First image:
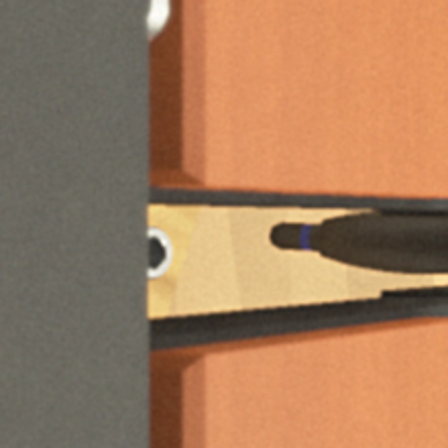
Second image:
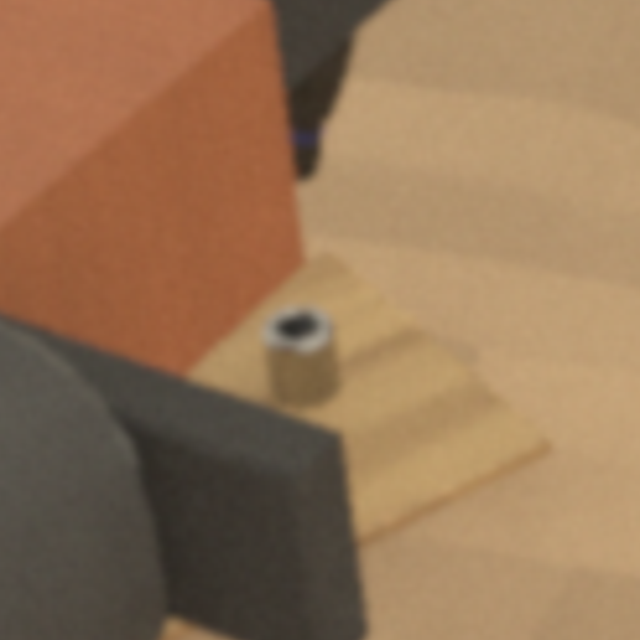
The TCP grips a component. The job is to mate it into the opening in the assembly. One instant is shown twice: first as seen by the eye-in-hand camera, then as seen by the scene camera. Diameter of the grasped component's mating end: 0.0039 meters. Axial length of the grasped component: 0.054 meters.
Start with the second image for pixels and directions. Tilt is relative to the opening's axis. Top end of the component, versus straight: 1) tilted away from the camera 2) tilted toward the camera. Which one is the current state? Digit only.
1

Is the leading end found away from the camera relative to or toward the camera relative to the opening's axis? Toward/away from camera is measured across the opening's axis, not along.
away

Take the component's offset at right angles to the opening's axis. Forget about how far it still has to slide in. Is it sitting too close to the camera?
No

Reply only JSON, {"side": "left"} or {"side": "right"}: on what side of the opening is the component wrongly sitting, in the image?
{"side": "right"}
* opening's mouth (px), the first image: [154, 252]
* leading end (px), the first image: [273, 235]
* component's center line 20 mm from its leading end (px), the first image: [422, 243]
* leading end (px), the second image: [299, 176]
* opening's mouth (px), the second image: [297, 325]
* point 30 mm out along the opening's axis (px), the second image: [261, 75]
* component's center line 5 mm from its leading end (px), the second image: [303, 130]
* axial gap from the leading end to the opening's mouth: 13.5 mm
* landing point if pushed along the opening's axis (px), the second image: [314, 284]
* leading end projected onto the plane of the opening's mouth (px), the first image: [188, 235]

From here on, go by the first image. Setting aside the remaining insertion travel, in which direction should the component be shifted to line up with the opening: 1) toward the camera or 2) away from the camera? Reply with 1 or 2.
1
